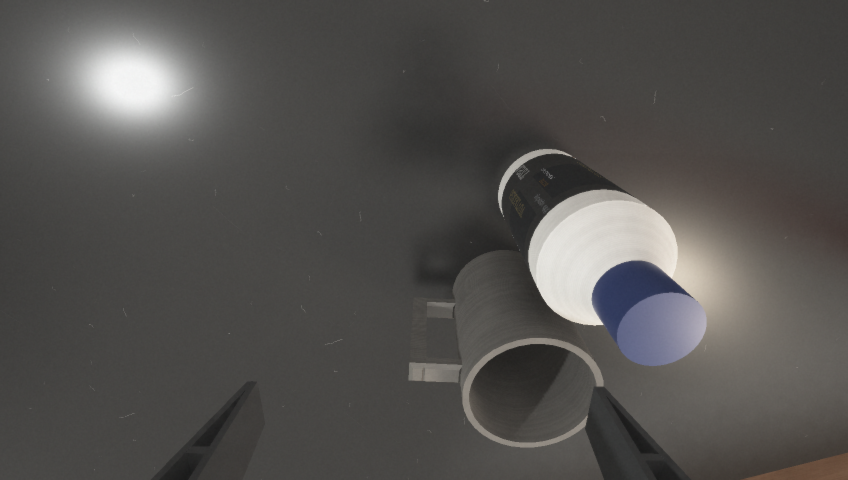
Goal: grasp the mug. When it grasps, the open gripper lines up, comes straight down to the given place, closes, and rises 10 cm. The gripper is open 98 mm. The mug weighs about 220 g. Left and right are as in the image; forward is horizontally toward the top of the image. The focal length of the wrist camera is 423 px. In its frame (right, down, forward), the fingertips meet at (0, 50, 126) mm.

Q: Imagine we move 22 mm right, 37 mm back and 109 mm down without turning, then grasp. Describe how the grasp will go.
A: A finger hits the mug on the way in.

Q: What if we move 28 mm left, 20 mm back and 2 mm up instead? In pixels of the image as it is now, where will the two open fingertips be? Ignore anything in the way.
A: (179, 454) and (492, 460)

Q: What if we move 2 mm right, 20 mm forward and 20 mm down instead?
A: (281, 309) and (584, 313)
